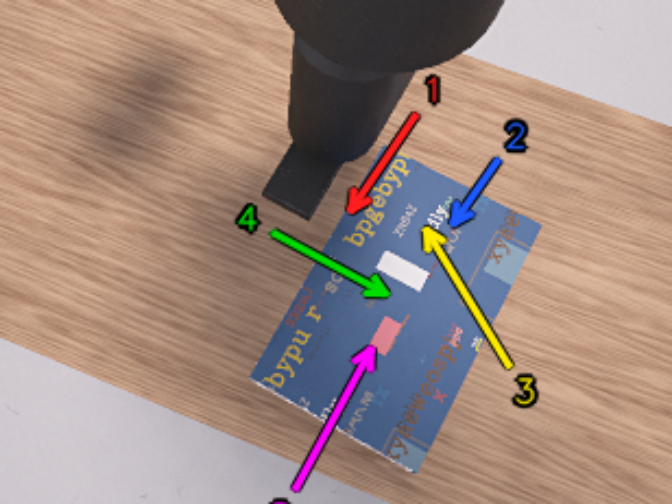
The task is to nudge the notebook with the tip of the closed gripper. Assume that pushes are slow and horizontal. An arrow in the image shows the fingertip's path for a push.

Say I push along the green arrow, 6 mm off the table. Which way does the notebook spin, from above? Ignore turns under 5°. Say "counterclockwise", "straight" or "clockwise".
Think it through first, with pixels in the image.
The push goes from (274, 233) to (385, 293).
In the image, it goes mostly right.
The center of mass is at (397, 302).
The push's line passes through the center of mass.
Pushing right, through the center of mass, slides it with almost no turn.
Answer: straight
